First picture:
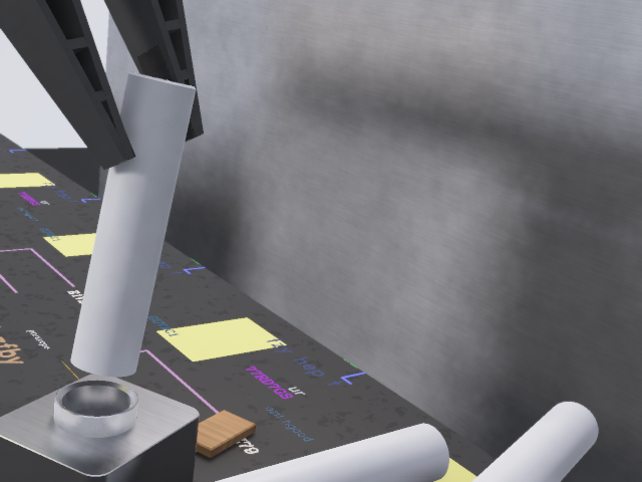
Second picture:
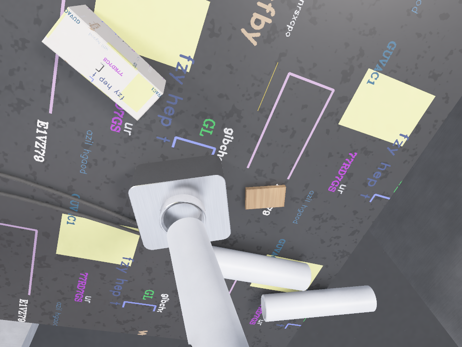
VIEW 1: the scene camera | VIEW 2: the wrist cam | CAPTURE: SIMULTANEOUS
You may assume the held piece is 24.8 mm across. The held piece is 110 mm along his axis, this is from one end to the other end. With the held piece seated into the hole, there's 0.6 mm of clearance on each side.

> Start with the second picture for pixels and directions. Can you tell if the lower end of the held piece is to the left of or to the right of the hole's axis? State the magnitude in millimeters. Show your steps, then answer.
Leading end at (186, 233), hole at (182, 220)
Gap along the axis ≈ 12.8 mm
Pushed straight in, it lands at (186, 220)
Its miss has a component of 3.5 px to the right
Scale that way ≈ 1.51 px/mm
Offset = 3.5 / 1.51 = 2.3 mm
So: 2.3 mm right
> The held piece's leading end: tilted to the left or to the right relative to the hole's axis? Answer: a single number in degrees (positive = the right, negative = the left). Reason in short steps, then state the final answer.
Leading end at (186, 233)
50 mm back along its center line: (204, 296)
If it were straight, that would be at (186, 298)
The difference has a component of 17.8 px to the right
At about 2.0 px/mm, that's 17.8 / 2.0 = 8.9 mm
Its back end leans asin(8.9 / 50) = 10° that way, so its leading end points to the left
So: -10
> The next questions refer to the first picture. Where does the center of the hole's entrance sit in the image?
(97, 397)
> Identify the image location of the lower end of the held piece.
(103, 364)
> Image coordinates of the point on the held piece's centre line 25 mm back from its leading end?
(116, 302)
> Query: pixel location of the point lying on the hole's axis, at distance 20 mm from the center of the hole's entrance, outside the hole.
(100, 349)
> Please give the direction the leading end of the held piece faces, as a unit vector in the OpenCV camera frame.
[-0.23, 0.96, 0.14]
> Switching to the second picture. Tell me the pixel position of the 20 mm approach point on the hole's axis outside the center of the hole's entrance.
(182, 240)
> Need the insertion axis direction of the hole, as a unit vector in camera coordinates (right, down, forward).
[-0.12, -0.49, 0.86]
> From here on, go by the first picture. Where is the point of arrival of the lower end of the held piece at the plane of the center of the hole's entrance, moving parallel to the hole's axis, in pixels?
(101, 395)
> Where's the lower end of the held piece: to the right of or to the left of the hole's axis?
right
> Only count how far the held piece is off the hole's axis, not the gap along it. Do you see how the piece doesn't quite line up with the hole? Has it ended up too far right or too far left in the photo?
It's ended up too far right.
